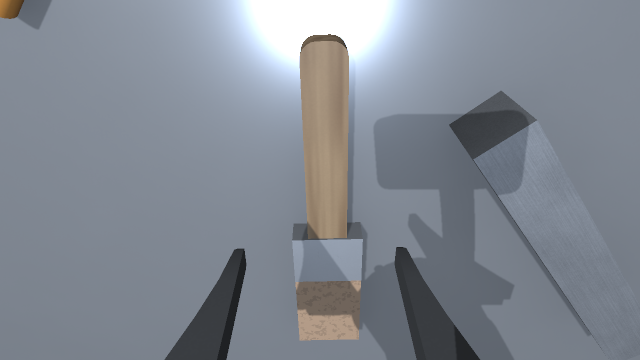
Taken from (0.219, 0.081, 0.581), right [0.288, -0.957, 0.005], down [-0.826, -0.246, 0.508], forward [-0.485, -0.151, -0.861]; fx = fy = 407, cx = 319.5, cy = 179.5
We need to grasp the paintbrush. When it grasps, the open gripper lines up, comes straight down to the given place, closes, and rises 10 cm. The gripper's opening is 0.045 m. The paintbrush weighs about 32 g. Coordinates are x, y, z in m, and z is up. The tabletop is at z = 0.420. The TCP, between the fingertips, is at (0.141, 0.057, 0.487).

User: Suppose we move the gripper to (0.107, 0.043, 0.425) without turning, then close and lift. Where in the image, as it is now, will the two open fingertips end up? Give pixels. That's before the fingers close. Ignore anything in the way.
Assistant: (281, 228) and (376, 227)

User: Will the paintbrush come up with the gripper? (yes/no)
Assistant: yes

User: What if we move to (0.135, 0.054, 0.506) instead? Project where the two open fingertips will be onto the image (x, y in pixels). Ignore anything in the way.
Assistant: (242, 322) and (410, 321)

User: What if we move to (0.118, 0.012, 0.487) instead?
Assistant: (360, 334) and (491, 333)
